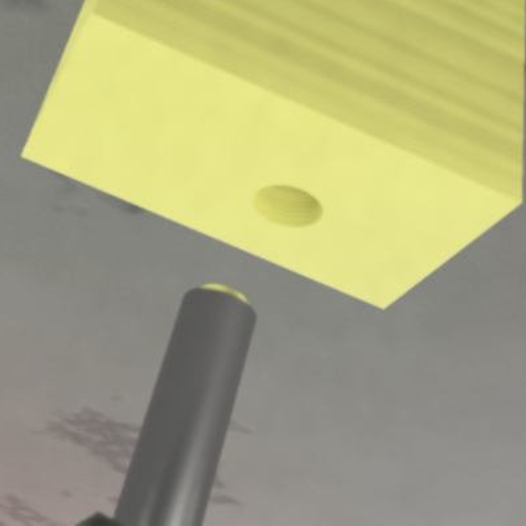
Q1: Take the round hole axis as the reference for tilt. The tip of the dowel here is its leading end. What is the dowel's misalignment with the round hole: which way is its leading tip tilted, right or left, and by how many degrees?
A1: Right, 3 degrees

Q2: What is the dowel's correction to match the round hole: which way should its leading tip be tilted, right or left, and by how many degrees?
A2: Left, 3 degrees

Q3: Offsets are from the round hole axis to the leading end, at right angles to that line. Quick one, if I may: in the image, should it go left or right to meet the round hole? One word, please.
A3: right

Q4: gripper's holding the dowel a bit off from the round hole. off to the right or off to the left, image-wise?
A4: to the left

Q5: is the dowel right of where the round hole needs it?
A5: no

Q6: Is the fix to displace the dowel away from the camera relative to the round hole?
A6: Yes

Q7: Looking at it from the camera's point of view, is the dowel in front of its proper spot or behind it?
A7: front
